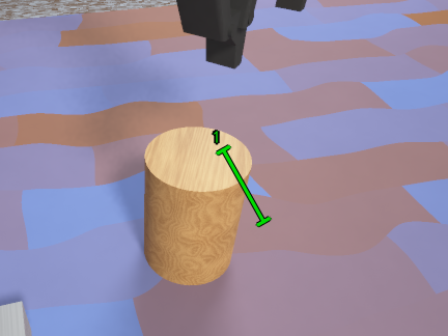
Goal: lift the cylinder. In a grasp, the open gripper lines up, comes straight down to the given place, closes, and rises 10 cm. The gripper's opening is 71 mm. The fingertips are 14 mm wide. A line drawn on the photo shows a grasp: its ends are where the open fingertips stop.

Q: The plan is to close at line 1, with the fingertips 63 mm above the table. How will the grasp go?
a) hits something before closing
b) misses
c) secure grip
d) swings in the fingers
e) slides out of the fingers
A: e
